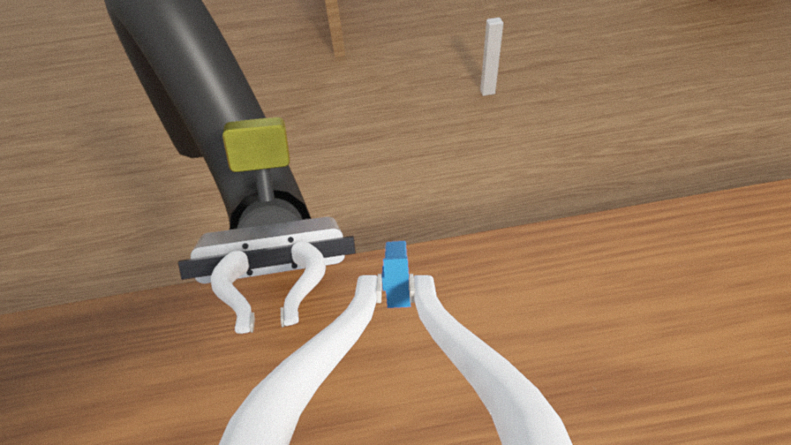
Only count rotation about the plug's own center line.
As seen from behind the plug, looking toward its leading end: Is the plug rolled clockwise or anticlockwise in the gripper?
anticlockwise
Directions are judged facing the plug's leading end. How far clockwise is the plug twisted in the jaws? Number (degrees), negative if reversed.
4
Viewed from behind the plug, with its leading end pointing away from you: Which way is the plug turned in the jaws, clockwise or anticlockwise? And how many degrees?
4 degrees anticlockwise
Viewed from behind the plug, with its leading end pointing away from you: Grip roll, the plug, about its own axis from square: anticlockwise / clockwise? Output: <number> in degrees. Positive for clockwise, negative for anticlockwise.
-4
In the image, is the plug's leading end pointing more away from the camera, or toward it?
away
